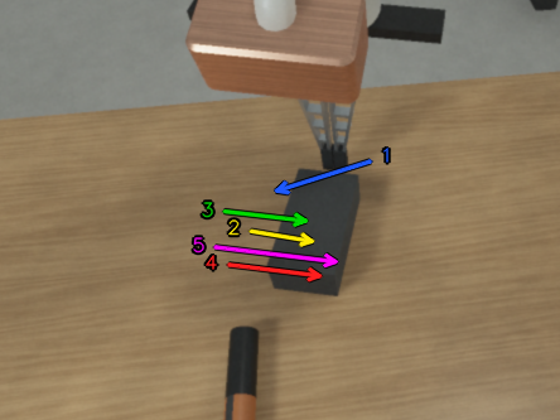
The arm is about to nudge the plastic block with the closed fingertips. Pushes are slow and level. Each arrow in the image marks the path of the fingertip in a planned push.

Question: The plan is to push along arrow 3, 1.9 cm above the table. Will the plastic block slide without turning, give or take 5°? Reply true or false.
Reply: true
